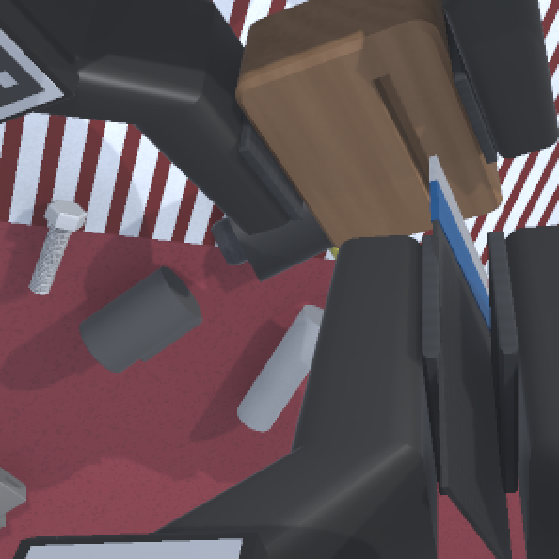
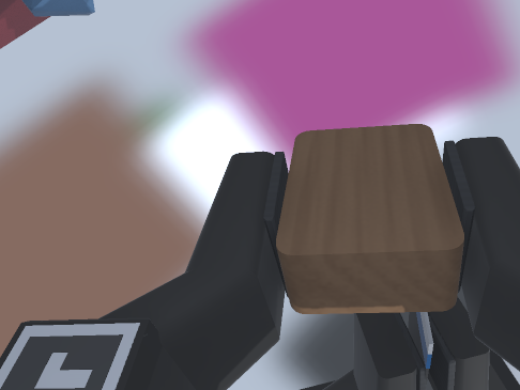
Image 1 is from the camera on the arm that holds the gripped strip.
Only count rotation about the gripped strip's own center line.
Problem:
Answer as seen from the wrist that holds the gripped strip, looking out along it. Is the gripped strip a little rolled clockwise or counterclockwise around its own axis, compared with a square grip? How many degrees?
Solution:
counterclockwise, 14°
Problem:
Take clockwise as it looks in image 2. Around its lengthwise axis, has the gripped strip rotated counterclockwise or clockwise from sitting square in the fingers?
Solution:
clockwise
